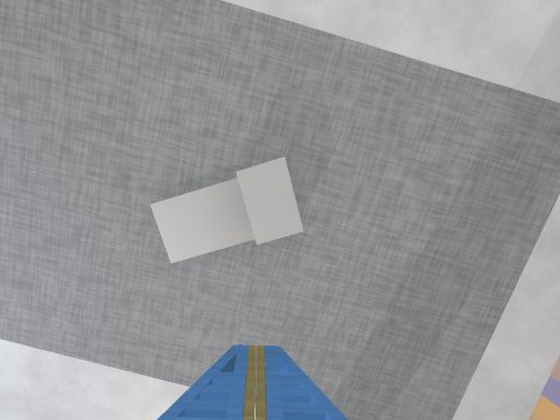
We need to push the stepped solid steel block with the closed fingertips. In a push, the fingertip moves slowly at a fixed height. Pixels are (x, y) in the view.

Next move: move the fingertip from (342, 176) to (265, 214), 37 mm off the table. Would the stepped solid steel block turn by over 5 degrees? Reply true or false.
true

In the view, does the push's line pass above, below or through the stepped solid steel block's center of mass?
Below it

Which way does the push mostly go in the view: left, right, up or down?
left
